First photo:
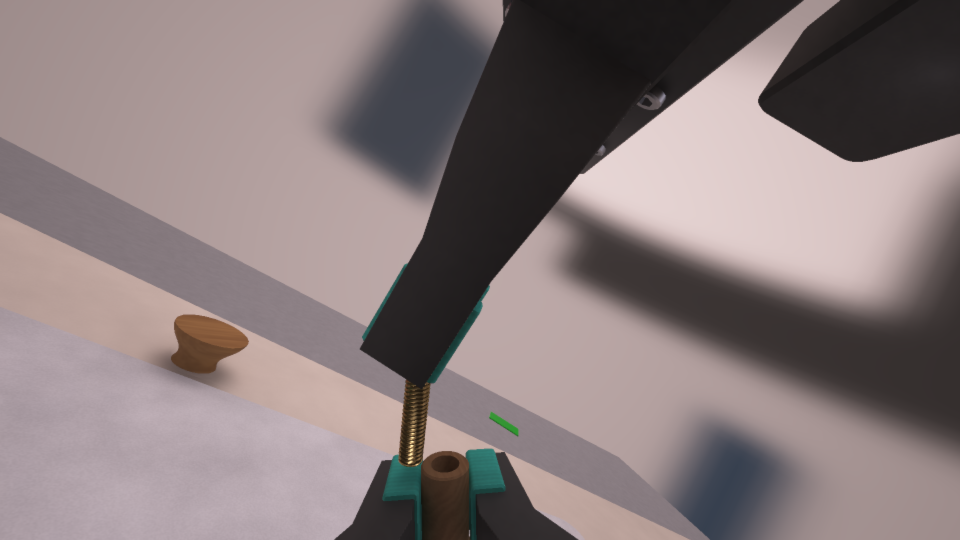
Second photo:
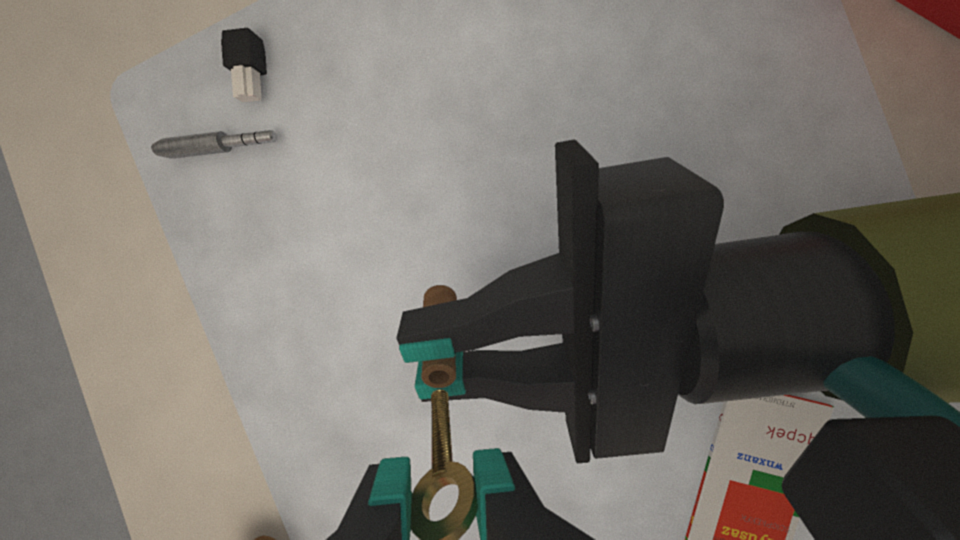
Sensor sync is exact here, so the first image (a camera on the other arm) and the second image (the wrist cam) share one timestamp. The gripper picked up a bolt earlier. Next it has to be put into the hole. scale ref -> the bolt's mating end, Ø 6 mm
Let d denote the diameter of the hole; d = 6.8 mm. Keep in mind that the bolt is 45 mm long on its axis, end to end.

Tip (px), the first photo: (410, 459)
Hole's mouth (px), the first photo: (445, 463)
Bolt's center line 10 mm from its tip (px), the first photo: (414, 420)
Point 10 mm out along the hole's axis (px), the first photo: (445, 423)
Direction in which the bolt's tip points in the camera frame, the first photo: [-0.11, 0.98, 0.13]
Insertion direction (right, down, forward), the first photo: [-0.01, 1.00, 0.08]
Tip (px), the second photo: (439, 395)
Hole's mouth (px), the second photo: (438, 377)
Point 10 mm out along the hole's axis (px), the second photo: (438, 402)
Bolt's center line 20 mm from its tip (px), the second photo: (441, 446)
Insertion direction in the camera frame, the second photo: [-0.07, -0.54, 0.84]
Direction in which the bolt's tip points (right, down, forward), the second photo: [-0.11, -0.44, 0.89]
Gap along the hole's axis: 0 mm
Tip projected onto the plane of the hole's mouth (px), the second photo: (439, 394)
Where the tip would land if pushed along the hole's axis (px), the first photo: (410, 461)
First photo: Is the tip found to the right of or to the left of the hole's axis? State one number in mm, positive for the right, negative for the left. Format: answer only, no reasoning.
-8
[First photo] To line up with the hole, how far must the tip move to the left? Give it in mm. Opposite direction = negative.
-8
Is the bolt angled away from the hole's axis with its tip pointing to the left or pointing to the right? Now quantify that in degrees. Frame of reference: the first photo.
6 degrees left
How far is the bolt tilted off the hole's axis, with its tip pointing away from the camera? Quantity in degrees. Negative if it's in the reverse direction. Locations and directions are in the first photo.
4
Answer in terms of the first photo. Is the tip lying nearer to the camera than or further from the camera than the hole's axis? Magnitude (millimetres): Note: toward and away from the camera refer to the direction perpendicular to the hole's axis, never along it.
2 mm further
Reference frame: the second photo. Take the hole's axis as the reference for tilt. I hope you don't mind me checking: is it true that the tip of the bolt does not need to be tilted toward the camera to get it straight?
No
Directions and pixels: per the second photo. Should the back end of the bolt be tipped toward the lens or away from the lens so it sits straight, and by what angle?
Away from the lens, 7°
